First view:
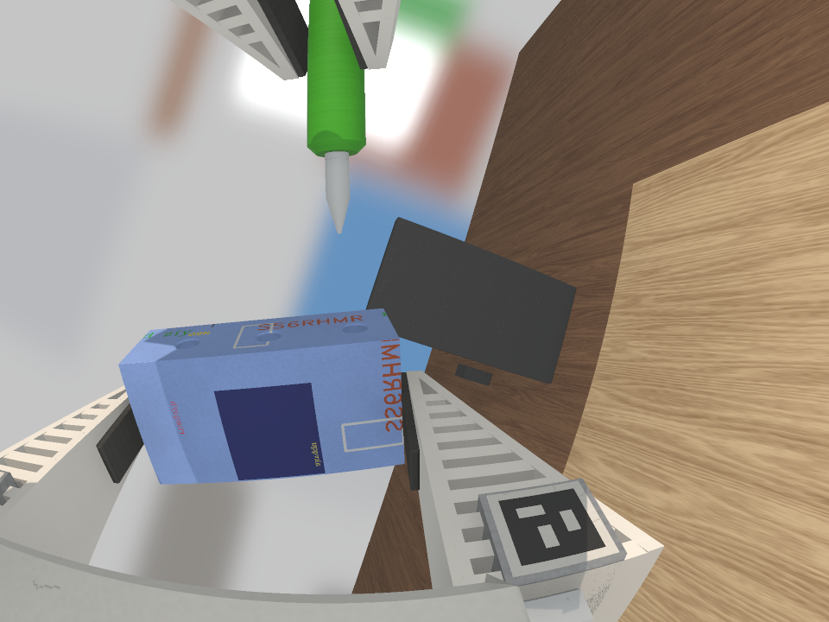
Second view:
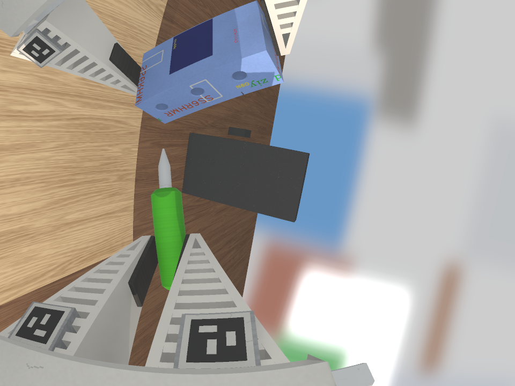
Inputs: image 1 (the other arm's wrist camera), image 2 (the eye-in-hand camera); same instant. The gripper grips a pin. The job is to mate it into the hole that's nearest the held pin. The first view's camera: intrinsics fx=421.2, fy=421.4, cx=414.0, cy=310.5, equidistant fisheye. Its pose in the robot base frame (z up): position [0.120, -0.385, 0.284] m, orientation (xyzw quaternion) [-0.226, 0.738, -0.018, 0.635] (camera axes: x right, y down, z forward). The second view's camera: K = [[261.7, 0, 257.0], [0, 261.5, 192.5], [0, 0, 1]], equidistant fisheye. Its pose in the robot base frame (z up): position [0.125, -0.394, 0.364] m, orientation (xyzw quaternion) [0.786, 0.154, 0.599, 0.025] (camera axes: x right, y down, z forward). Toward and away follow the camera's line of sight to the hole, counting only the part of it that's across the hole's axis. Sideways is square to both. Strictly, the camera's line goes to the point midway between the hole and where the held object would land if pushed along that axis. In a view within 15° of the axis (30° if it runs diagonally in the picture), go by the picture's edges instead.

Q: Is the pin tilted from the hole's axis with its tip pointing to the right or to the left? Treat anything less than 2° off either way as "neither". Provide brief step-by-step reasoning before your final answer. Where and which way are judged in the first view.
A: Tip at (339, 233)
50 mm back along its center line: (336, 37)
If it were straight, that would be at (333, 27)
The difference has a component of 2.3 px to the right
At about 4.17 px/mm, that's 2.3 / 4.17 = 0.6 mm
Its tail end leans asin(0.6 / 50) = 1° that way, so its tip points to the left
Final answer: neither
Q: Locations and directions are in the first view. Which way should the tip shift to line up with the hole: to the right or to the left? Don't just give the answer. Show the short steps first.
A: Tip at (339, 233), hole at (354, 328)
Gap along the axis ≈ 23.8 mm
Pushed straight in, it lands at (345, 328)
Its miss has a component of 8.9 px to the left
Scale that way ≈ 3.98 px/mm
Offset = 8.9 / 3.98 = 2.2 mm
Final answer: right
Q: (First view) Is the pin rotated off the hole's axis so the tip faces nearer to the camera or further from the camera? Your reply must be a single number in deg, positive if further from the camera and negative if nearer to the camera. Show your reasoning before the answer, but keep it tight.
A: Tip at (339, 233)
50 mm back along its center line: (336, 37)
If it were straight, that would be at (333, 27)
The difference has a component of 8.4 px further from the camera
At about 1.32 px/mm, that's 8.4 / 1.32 = 6.4 mm
Its tail end leans asin(6.4 / 50) = 7° that way, so its tip points nearer to the camera
Final answer: -7
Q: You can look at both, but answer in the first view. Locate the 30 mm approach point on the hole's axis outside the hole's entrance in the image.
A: (347, 206)
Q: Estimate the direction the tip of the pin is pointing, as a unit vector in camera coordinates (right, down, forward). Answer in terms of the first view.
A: [0.03, 0.98, 0.19]
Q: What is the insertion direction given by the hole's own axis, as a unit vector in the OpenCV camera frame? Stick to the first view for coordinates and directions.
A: [0.02, 0.95, 0.31]
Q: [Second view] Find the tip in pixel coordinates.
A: (163, 148)
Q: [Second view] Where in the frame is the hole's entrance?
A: (161, 107)
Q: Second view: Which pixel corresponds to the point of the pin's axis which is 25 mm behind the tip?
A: (166, 202)
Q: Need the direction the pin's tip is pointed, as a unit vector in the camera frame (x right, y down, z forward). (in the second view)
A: [-0.13, -0.98, 0.12]
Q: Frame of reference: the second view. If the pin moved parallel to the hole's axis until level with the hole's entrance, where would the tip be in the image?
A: (165, 106)
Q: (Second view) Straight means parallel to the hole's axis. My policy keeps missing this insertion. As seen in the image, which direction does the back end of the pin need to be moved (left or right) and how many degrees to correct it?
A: Left, 4 degrees
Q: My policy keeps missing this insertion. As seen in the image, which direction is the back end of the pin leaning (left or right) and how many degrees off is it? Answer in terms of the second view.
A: Right, 4 degrees
